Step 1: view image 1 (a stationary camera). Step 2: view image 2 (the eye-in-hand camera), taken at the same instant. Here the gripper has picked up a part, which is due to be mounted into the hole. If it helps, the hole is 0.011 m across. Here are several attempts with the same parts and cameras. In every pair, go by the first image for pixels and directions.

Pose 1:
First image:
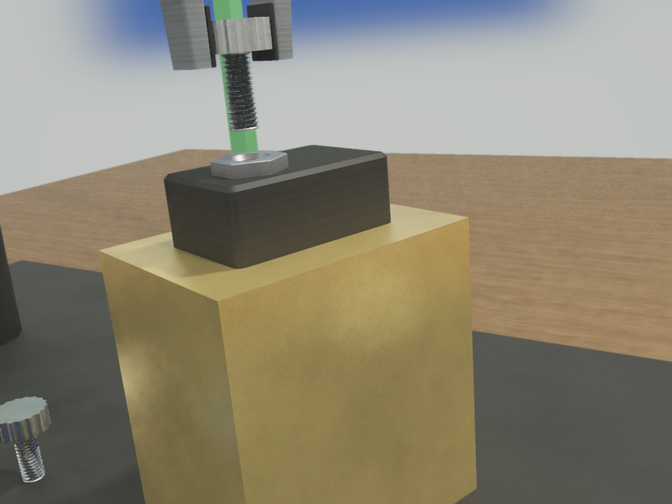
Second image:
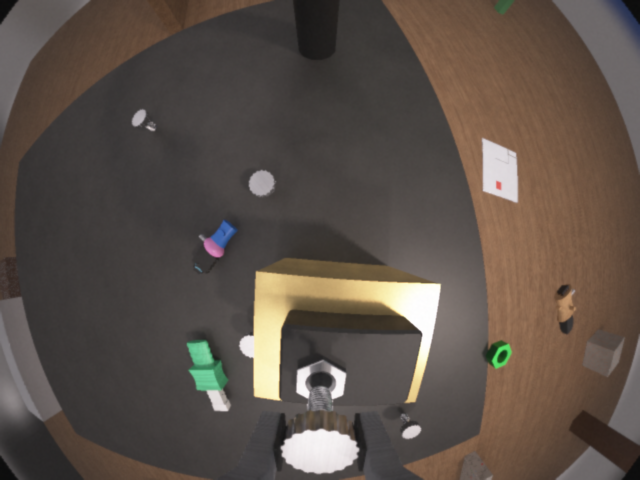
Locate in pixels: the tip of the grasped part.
[244, 129]

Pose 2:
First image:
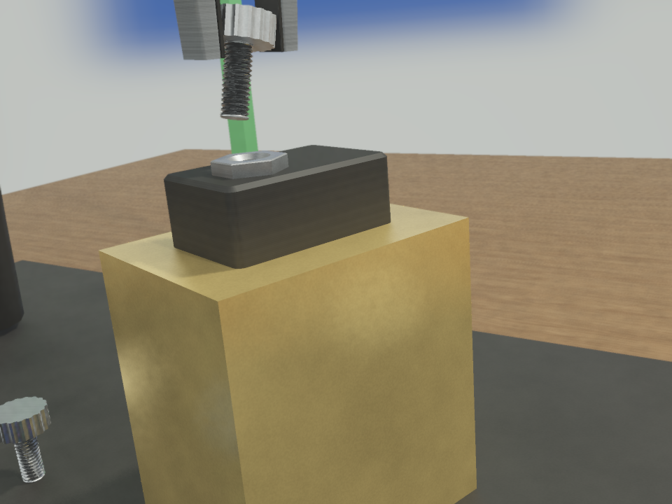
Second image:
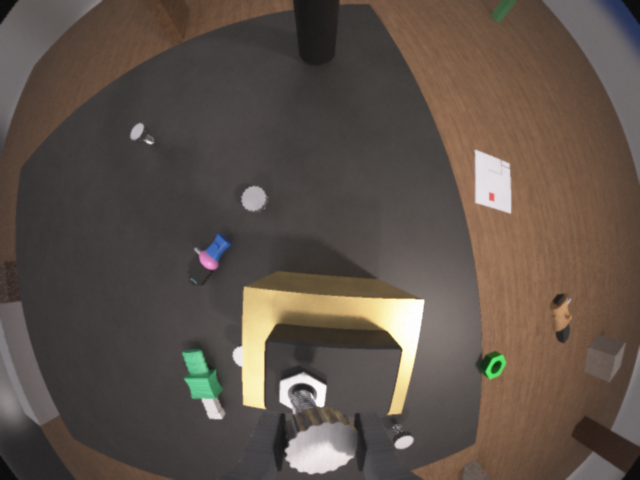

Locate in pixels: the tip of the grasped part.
[234, 118]

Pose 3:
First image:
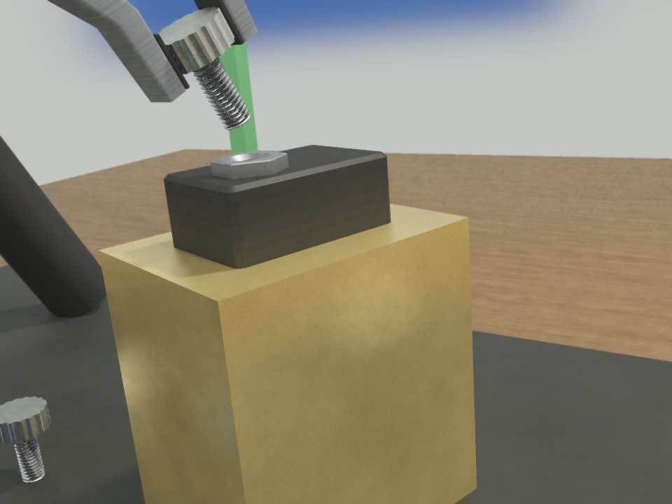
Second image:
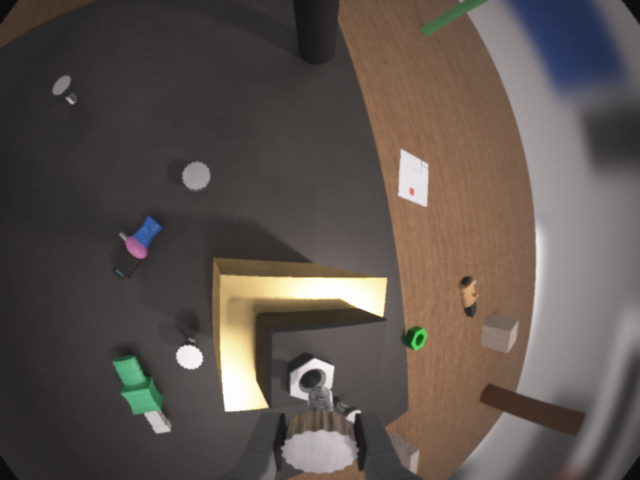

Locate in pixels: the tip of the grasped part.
[237, 121]

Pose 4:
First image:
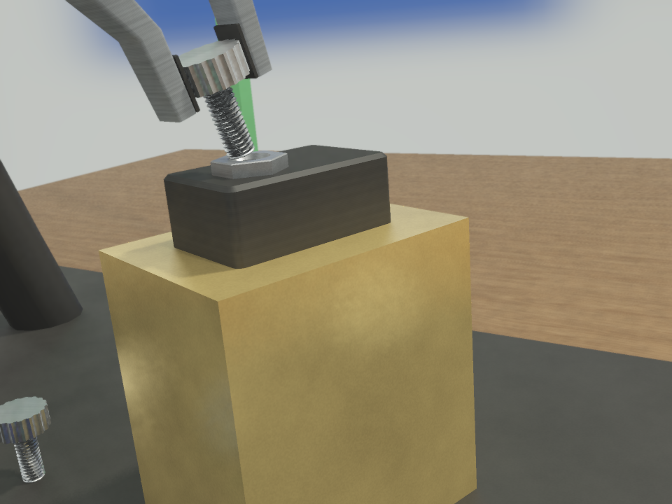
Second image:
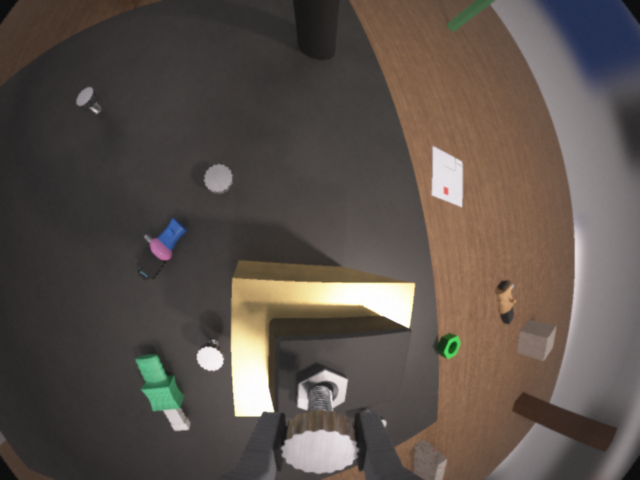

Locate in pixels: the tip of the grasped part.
[241, 153]

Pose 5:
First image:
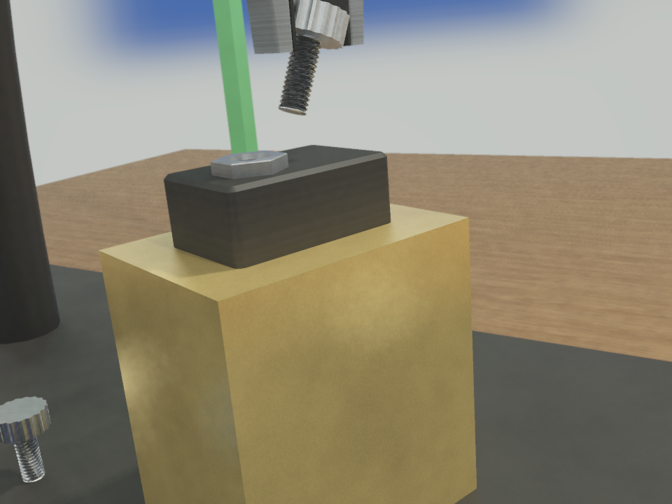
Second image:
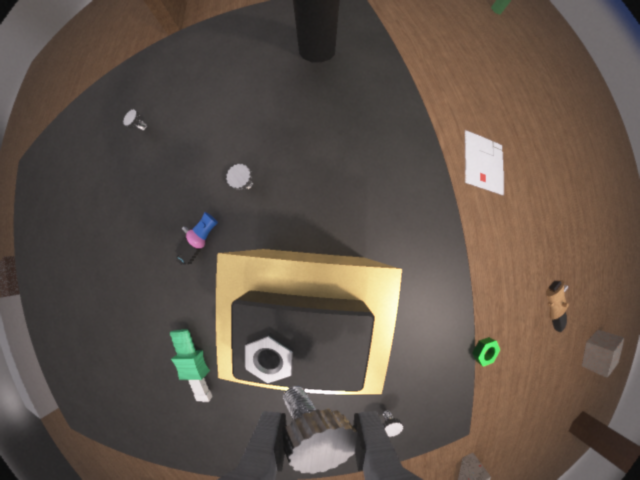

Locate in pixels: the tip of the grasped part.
[292, 112]
